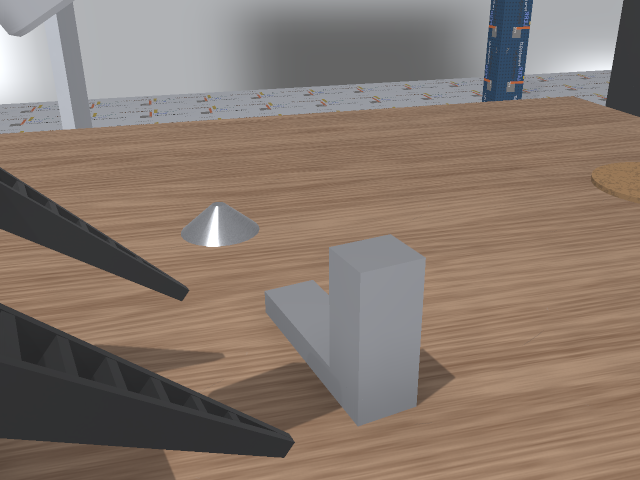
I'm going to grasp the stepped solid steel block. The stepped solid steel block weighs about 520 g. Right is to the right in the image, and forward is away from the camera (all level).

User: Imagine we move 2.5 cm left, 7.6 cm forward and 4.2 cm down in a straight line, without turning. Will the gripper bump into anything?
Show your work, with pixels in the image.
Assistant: Path of the gripper's tip: (225, 355) to (201, 339)
Height above the table: 3.9 cm to -0.3 cm
After 8.0 cm, a finger hits the table at (170, 298).
Answer: Yes
